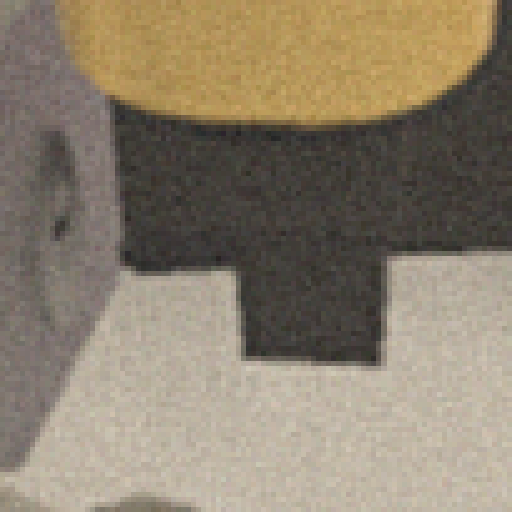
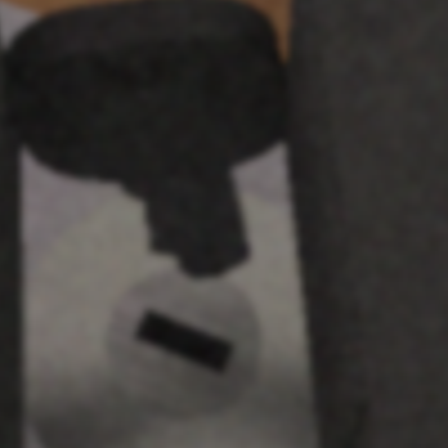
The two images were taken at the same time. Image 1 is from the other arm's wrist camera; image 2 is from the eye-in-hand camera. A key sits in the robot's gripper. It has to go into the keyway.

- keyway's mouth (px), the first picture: [61, 226]
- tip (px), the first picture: [119, 252]
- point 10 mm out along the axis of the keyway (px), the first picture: [122, 224]
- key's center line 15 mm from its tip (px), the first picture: [213, 246]
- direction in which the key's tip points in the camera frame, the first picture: [-0.99, 0.06, 0.14]
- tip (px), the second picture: [205, 264]
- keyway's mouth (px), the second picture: [183, 340]
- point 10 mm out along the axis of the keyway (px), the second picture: [178, 304]
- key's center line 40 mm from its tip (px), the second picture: [126, 24]
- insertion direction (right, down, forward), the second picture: [0.07, 0.48, 0.87]
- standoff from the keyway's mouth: 9.1 mm
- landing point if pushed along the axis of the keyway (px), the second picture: [209, 299]
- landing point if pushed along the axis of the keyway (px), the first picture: [64, 254]
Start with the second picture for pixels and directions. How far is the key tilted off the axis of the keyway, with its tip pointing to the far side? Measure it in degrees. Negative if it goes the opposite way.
-3
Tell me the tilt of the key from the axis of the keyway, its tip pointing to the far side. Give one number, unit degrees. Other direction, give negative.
-3
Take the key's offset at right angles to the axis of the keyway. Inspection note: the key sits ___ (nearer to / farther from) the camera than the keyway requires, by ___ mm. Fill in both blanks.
Farther from, 3.7 mm
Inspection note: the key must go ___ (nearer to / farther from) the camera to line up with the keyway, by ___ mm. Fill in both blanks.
Nearer to, 3.7 mm
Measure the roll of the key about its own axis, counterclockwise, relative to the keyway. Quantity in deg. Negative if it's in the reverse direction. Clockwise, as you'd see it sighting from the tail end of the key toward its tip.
+28
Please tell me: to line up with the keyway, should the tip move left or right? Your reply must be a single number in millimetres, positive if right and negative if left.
-2.8
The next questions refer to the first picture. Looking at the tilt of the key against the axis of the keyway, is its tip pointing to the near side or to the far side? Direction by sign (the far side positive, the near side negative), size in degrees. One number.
-6
